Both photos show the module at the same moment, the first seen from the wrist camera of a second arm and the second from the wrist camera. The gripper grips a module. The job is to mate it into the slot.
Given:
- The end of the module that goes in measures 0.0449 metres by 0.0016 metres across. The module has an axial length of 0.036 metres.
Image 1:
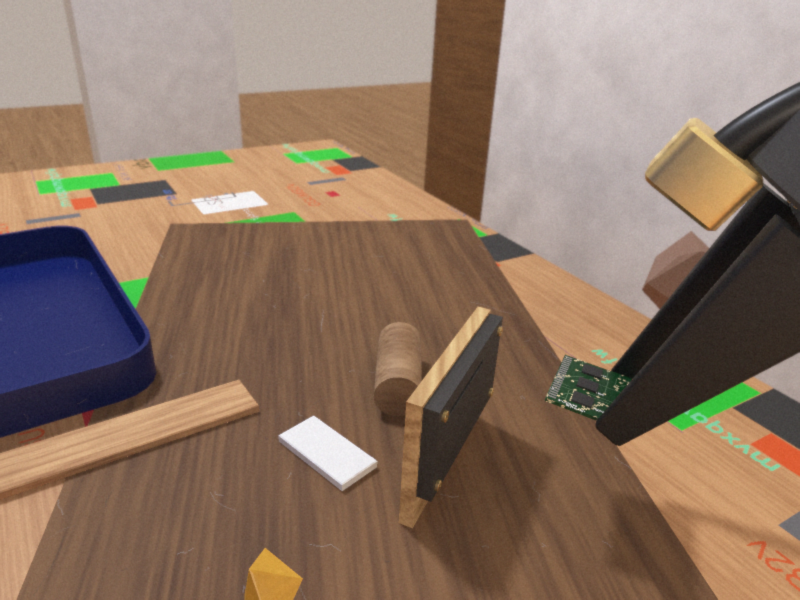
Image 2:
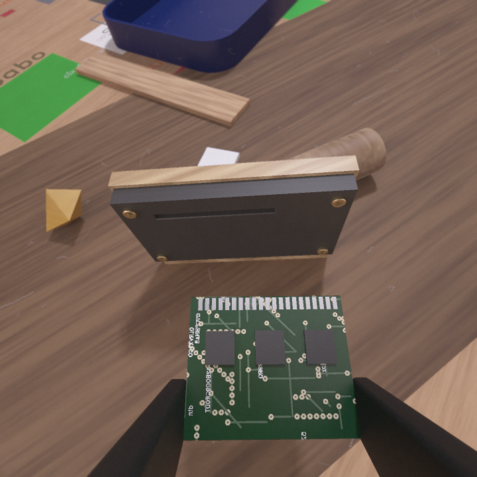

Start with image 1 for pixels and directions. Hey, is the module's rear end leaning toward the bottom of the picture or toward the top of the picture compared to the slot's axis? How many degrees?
Down, 5°
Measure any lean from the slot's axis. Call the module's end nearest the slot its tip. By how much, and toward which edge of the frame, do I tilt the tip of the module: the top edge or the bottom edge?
5° toward the bottom edge
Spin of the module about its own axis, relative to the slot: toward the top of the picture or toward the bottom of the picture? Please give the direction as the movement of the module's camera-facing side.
Up
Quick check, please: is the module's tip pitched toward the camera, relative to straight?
Yes
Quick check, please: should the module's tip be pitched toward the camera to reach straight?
No
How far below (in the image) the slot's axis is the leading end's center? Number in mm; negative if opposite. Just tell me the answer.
-15.0
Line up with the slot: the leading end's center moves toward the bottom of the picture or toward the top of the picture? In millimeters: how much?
Down, 15.0 mm
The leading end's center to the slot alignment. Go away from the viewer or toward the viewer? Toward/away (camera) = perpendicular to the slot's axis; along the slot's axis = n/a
Toward
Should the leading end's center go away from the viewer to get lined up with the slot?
No
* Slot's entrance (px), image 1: [467, 385]
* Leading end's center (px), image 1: [555, 376]
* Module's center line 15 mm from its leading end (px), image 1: [587, 388]
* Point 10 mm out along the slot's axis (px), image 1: [488, 391]
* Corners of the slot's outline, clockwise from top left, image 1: [484, 357], [483, 362], [449, 416], [450, 410]
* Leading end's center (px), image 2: [265, 296]
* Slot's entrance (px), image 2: [214, 214]
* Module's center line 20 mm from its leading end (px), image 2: [268, 368]
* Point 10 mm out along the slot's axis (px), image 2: [212, 236]
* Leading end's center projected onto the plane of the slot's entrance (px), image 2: [261, 202]
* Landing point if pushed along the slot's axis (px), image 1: [481, 355]
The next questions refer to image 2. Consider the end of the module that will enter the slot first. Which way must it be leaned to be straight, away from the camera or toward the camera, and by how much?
Away from the camera, 6°
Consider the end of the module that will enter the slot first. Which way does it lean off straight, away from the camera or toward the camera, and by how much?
Toward the camera, 6°
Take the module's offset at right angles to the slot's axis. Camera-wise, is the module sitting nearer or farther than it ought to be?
nearer
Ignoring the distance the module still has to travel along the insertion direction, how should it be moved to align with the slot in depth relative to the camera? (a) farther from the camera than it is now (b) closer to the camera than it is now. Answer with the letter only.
a
